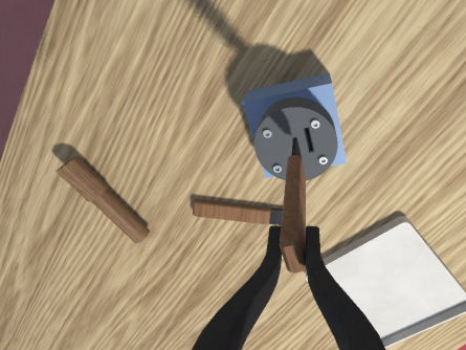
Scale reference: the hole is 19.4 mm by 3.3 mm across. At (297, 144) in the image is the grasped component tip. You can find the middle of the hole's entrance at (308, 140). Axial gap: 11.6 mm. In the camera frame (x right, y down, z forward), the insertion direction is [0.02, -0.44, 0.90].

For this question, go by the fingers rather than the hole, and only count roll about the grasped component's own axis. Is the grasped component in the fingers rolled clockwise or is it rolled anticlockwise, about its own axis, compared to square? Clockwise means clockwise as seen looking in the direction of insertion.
anticlockwise
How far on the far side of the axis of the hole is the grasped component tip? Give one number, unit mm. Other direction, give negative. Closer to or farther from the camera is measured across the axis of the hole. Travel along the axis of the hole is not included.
-1.9
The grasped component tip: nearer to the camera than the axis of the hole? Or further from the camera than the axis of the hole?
nearer
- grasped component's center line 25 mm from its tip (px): (297, 161)
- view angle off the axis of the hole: 26 degrees
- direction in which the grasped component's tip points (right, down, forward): [0.02, -0.44, 0.90]
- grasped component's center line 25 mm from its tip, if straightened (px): (297, 161)
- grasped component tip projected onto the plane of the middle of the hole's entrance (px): (298, 137)
